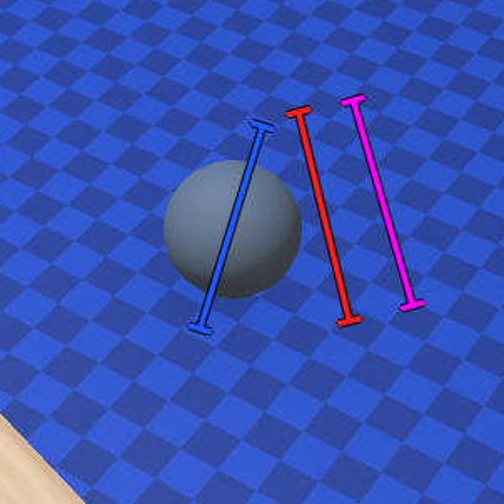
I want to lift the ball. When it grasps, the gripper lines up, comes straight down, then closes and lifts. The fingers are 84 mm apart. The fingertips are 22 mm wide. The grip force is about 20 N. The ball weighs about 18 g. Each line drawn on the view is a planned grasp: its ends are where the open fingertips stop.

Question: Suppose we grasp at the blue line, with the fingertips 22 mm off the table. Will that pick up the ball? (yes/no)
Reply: yes
